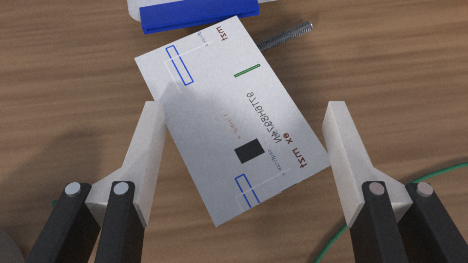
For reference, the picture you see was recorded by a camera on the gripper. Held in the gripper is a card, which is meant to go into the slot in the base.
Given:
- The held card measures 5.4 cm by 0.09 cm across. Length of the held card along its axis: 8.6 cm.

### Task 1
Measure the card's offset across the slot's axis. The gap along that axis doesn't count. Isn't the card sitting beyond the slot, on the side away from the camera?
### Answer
No
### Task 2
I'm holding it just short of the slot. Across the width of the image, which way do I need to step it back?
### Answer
To the right.
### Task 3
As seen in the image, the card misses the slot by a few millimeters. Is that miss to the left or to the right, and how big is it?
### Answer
To the left, 8.9 mm
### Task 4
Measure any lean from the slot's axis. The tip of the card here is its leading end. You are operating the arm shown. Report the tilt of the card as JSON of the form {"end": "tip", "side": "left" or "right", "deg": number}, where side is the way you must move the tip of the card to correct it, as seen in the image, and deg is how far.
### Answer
{"end": "tip", "side": "right", "deg": 16}
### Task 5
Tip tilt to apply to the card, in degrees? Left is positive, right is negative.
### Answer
-16°
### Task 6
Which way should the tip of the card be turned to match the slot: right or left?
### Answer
Right
